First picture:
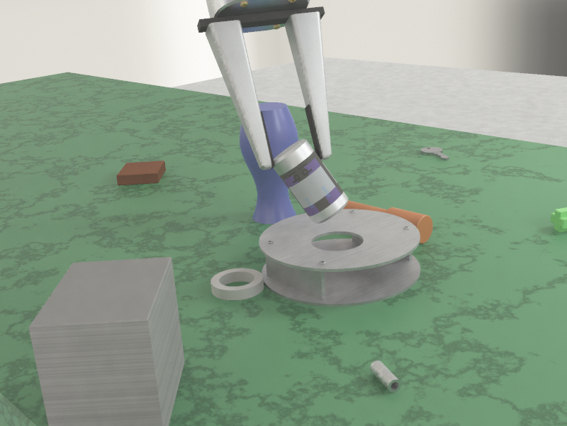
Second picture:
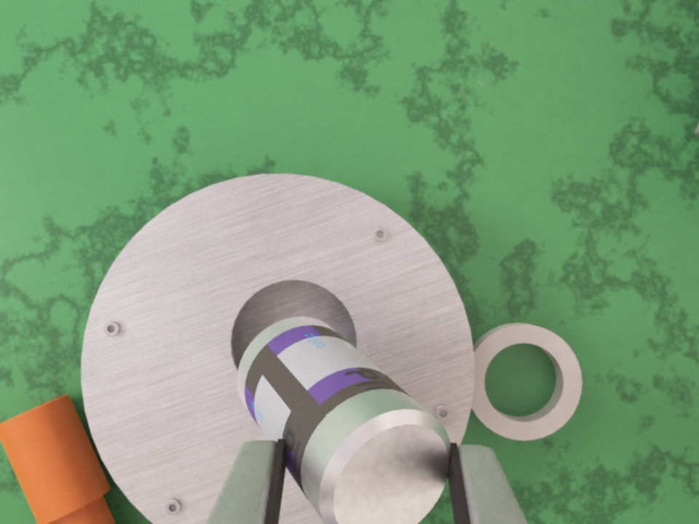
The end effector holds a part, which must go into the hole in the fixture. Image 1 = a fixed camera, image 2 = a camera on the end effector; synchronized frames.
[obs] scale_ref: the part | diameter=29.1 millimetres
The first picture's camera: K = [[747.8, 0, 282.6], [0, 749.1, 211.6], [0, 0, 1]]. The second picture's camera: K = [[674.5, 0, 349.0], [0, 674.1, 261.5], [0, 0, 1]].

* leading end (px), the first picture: (332, 212)
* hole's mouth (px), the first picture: (337, 240)
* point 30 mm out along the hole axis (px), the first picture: (335, 199)
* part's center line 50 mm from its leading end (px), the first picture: (289, 153)
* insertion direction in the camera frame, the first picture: [0.07, 0.94, 0.33]
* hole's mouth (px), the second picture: (293, 343)
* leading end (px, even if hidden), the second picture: (289, 367)
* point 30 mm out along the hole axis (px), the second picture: (281, 356)
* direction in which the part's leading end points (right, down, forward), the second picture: [-0.45, -0.29, 0.85]
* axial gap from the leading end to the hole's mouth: 19.5 mm
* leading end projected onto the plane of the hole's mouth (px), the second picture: (296, 357)
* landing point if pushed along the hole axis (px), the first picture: (333, 239)
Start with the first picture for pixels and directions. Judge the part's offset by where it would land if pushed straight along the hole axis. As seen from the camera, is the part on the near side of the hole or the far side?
far
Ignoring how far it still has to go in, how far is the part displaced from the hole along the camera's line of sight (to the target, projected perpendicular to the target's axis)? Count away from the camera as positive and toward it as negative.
+3.4 mm
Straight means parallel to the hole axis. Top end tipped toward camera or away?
away
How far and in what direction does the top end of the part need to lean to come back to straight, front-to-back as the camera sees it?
6° toward the camera
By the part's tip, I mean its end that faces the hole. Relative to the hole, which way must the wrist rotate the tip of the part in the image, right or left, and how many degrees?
Left, 33 degrees
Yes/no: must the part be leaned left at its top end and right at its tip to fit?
no
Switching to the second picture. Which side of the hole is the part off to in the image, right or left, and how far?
Right, 0.9 mm
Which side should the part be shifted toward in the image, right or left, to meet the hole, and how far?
Left, 0.9 mm
